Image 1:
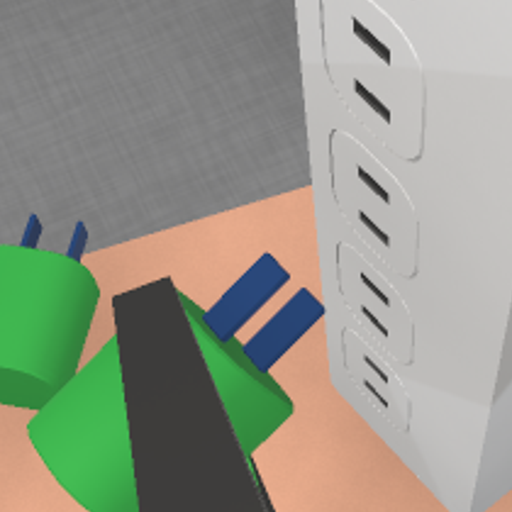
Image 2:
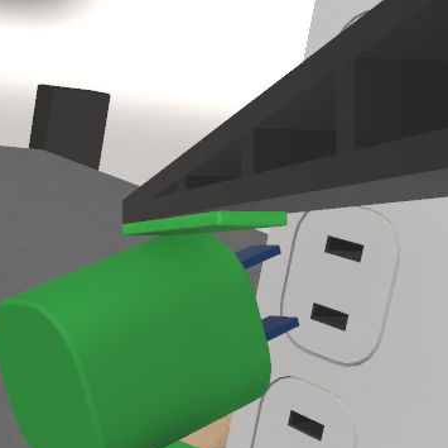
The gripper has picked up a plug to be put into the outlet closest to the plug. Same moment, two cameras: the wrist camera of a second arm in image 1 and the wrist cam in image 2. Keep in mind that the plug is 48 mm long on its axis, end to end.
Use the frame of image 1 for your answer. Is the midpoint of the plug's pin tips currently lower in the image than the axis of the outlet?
yes
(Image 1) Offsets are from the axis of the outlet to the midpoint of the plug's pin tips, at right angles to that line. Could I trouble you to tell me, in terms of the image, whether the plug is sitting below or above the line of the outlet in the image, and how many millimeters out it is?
Below, 3 mm
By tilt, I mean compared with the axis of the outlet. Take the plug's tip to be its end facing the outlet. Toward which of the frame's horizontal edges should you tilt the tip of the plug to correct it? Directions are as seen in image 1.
Toward the bottom edge
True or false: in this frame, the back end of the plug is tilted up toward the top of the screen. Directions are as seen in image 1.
False
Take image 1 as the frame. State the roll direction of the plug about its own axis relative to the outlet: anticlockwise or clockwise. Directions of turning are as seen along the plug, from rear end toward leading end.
anticlockwise
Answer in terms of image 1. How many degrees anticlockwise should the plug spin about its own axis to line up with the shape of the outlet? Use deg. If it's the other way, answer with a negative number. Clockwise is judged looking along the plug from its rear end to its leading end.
-14
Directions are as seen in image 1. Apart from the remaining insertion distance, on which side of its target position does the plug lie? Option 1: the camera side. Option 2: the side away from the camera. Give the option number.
1
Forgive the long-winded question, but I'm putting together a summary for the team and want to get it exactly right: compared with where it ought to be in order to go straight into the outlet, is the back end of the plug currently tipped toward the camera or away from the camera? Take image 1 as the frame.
Away
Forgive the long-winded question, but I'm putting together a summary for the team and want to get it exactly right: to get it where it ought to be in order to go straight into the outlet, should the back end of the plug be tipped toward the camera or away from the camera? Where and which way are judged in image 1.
Toward
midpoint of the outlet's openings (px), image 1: (373, 207)
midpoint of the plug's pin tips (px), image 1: (298, 281)
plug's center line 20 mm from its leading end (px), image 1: (212, 366)
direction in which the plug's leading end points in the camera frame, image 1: [0.71, -0.69, -0.10]
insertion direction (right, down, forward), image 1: [0.77, -0.60, 0.23]
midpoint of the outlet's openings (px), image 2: (336, 283)
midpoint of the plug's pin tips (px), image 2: (277, 284)
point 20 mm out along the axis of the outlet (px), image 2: (258, 283)
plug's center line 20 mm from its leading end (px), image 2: (187, 325)
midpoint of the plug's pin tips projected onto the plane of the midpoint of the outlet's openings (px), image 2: (352, 283)
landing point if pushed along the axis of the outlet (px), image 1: (386, 217)
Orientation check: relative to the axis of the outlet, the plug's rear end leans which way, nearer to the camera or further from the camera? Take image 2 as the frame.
further
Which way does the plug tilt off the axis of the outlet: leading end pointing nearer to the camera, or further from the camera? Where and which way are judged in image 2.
nearer
